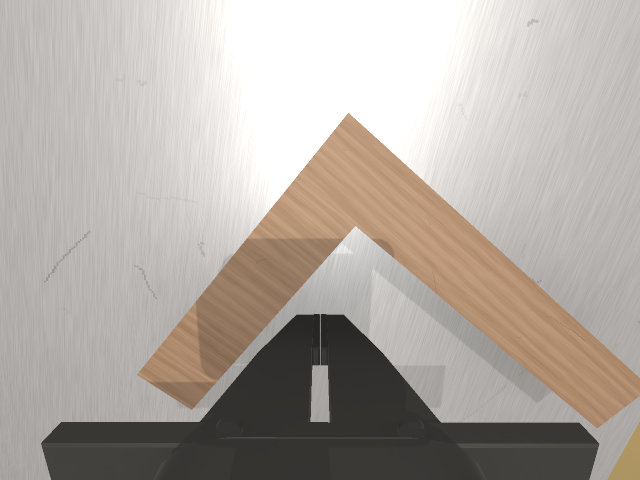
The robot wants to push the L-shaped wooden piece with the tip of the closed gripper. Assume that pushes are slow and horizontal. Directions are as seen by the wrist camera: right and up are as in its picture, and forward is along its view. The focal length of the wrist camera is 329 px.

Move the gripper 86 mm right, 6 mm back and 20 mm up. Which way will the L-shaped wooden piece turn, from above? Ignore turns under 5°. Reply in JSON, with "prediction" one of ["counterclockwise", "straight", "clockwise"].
{"prediction": "counterclockwise"}

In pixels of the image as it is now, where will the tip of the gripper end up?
(559, 269)
